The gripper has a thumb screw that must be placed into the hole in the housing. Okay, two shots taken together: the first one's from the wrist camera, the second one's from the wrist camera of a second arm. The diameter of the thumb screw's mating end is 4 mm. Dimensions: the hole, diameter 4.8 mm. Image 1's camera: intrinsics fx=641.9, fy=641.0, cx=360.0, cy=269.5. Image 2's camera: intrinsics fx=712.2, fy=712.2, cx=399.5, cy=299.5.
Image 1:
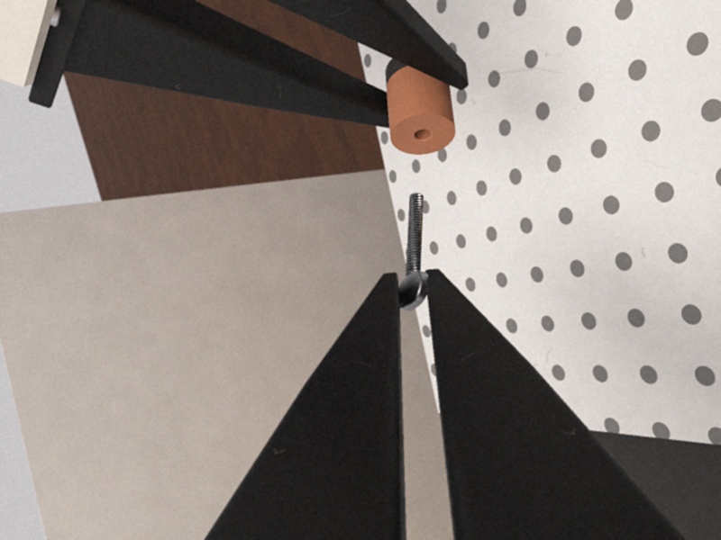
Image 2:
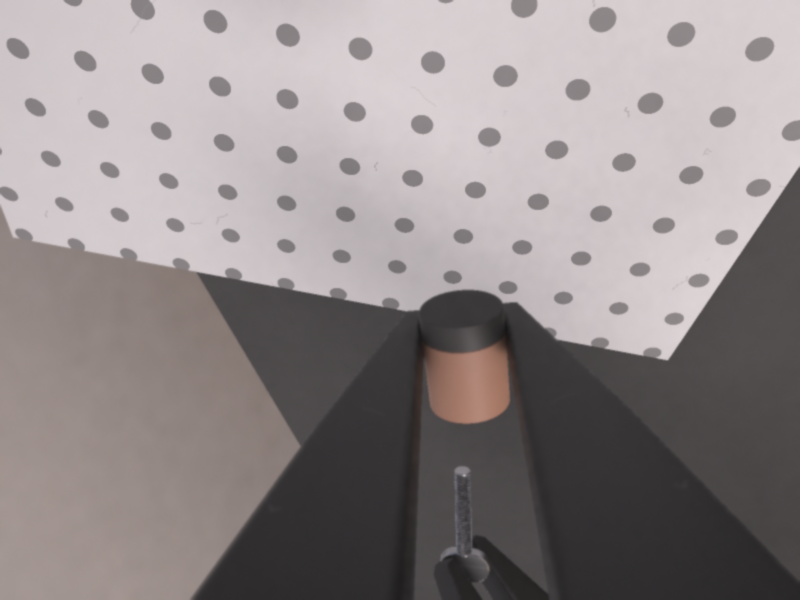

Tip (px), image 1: [416, 196]
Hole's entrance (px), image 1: [422, 135]
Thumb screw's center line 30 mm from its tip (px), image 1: [412, 297]
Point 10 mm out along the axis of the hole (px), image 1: [425, 164]
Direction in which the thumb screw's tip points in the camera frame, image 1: [0.07, -0.90, 0.43]
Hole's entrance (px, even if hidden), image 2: [469, 399]
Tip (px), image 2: [462, 470]
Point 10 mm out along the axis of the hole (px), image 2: [473, 435]
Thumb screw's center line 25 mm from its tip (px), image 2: [464, 554]
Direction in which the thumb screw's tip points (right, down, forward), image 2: [-0.05, -0.94, -0.34]
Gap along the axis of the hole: 19.0 mm
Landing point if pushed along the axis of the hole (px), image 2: [455, 404]
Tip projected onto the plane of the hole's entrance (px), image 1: [411, 139]

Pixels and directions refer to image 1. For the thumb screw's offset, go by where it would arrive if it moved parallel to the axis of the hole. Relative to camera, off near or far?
Far

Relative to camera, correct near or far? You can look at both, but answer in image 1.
Near

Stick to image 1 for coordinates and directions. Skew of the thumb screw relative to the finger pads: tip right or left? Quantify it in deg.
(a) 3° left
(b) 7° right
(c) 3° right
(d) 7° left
b

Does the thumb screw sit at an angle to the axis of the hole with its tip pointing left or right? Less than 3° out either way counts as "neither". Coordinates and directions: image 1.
Right

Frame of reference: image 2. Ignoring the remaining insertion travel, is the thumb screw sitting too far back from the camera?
No.

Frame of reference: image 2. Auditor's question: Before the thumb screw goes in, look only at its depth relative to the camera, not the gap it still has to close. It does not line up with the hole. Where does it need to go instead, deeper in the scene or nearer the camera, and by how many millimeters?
Deeper in the scene, 1.5 mm
